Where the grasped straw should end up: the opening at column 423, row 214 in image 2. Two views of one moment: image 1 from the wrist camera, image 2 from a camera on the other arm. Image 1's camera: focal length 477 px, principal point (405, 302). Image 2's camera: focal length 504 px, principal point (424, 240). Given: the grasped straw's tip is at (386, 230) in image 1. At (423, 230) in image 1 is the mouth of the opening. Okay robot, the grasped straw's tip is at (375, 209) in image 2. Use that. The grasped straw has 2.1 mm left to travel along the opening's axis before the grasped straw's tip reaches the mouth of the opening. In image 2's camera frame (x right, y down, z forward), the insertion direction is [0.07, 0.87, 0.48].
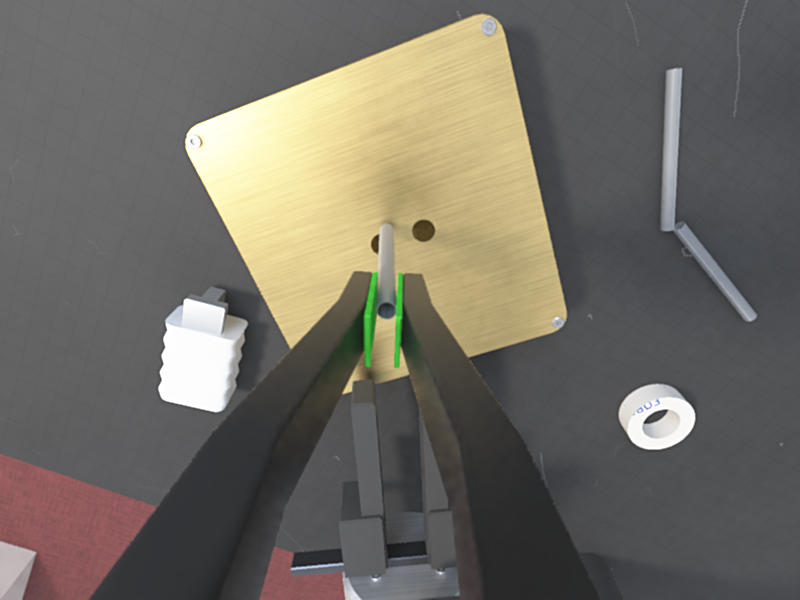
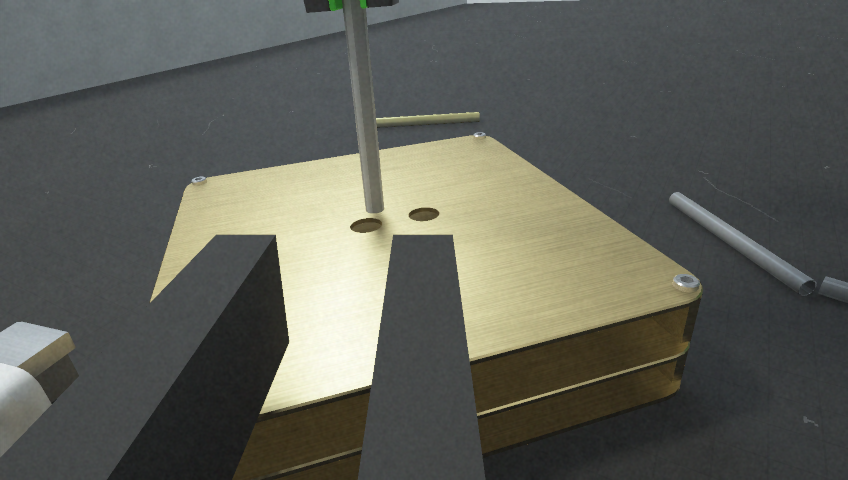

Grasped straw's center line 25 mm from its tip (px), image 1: (386, 251)
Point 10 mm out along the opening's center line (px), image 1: (424, 237)
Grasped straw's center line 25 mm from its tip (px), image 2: (367, 136)
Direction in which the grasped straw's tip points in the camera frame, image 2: [0.04, 0.86, 0.51]
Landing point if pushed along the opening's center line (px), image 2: (375, 215)
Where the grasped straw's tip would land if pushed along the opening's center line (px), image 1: (386, 229)
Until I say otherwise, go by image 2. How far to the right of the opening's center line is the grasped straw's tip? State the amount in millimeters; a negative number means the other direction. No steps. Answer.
-15.8
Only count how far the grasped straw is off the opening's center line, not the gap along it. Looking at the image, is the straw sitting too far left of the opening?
Yes
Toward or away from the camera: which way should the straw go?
Toward the camera
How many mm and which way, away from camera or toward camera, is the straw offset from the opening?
2.9 mm away from the camera.
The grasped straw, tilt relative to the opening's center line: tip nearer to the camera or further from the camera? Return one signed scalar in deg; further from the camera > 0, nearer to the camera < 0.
1.9
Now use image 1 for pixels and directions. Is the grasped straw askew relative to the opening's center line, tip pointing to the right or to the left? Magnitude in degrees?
1.4° left
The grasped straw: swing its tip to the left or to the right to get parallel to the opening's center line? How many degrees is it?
1.4° right
